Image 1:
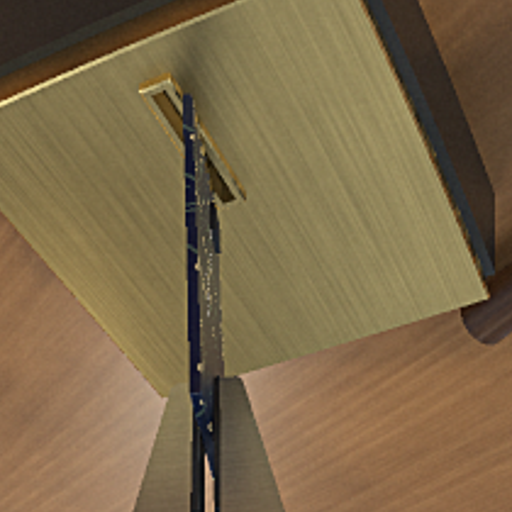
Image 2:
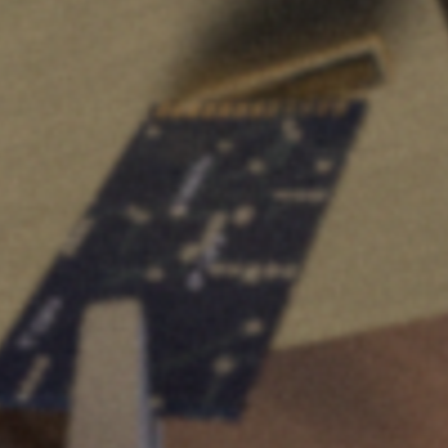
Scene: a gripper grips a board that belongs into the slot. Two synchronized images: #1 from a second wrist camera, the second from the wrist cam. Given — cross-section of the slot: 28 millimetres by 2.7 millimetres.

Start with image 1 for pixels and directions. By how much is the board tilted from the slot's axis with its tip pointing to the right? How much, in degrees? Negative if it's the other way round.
0

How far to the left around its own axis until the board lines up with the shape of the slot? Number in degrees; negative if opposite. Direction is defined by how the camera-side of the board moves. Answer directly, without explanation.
17

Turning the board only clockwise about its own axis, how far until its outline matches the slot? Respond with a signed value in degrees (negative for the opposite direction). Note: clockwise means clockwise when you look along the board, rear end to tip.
-17

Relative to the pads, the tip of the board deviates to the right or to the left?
right

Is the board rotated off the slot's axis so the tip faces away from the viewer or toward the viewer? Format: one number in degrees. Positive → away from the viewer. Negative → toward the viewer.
0
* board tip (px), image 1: (200, 153)
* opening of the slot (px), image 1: (195, 149)
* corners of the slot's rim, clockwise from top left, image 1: (151, 96), (165, 90), (236, 199), (222, 204)
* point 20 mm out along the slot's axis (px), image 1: (198, 231)
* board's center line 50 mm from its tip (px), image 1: (208, 386)
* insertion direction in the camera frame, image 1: [0.04, -0.78, 0.63]
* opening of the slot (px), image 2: (264, 101)
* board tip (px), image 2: (258, 106)
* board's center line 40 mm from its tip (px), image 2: (163, 285)
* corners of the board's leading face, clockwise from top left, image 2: (152, 102), (368, 98), (369, 110), (154, 114)
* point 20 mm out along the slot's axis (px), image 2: (221, 182)
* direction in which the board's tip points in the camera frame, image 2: [0.39, -0.54, 0.75]
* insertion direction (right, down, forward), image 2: [0.39, -0.54, 0.75]
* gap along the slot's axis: 0.2 mm
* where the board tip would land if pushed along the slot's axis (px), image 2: (258, 105)
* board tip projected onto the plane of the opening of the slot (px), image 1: (200, 152)
